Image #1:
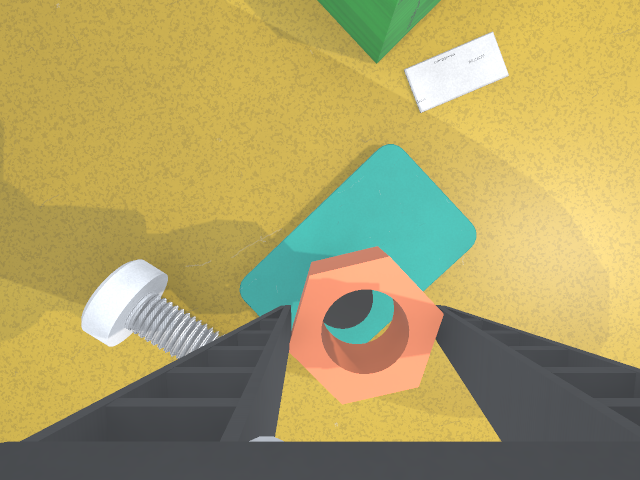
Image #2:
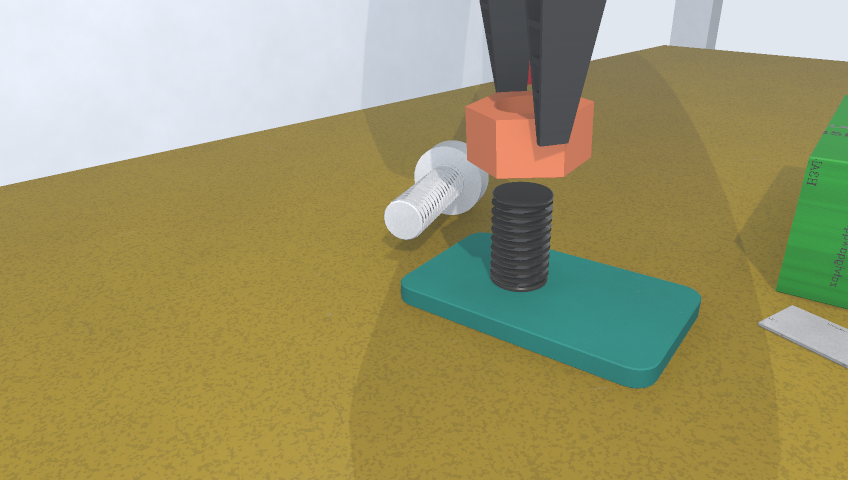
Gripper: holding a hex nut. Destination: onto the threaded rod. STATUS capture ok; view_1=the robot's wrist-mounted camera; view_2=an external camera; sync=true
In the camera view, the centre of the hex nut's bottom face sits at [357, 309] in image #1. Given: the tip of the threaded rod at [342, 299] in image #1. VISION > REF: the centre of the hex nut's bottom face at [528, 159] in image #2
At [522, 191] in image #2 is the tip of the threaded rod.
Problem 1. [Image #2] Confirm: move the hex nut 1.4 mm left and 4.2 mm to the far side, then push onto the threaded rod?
Not yet. Tilt the hex nut's rear end 2 degrees right, pivoting on its leading end. Then make that move, and push it straight on.
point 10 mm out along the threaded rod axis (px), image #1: [343, 306]
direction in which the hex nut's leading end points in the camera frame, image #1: [0.00, -0.12, 0.99]
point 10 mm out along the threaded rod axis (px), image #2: [524, 166]
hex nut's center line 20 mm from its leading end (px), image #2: [528, 105]
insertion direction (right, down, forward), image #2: [0.02, 0.91, 0.42]
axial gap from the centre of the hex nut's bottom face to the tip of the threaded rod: 13.9 mm
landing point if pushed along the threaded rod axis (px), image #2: [526, 195]
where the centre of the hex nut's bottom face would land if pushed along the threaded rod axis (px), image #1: [354, 299]
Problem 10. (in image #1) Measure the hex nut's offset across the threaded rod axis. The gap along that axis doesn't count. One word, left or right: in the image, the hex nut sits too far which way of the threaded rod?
right
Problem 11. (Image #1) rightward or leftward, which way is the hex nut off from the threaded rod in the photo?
rightward
